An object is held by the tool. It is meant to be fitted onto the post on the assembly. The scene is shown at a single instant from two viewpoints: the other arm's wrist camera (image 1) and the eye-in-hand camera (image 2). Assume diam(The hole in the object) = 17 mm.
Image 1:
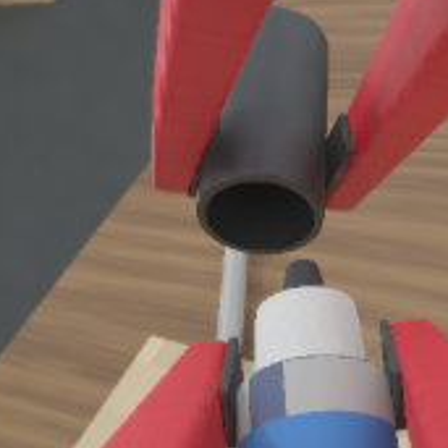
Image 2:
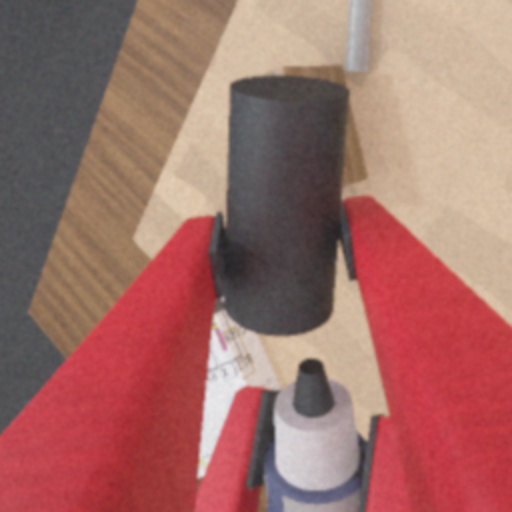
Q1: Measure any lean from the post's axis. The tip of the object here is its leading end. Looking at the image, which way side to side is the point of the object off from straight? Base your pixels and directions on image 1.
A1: Left

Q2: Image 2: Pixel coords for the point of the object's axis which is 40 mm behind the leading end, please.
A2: [289, 88]

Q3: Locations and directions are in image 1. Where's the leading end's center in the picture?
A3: [260, 217]

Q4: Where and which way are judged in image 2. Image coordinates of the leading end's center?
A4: [278, 304]

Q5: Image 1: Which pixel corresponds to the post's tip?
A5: [302, 268]

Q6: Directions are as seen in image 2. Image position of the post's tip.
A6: [310, 366]

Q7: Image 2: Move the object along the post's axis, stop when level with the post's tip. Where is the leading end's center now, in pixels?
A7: [283, 356]

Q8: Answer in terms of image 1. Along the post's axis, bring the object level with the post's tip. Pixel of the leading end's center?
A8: [263, 276]

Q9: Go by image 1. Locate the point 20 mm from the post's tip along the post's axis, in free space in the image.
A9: [292, 165]

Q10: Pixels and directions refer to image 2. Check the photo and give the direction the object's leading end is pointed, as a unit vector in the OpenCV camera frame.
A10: [-0.05, 0.97, 0.24]

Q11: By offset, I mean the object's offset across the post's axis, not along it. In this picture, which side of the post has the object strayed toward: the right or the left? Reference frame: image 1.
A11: It has strayed toward the left.

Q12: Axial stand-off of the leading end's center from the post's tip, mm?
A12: 10.8 mm

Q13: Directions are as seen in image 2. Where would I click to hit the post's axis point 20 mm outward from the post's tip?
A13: [303, 265]

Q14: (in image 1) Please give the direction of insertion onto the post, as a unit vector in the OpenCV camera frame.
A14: [0.10, 0.79, -0.60]

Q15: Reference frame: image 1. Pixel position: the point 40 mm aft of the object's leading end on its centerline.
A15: [276, 52]

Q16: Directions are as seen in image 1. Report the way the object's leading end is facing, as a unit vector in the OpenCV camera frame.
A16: [-0.02, 0.77, -0.64]

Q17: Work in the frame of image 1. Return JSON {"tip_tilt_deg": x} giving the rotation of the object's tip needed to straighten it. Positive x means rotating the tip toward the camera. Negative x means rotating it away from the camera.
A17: {"tip_tilt_deg": -2.4}
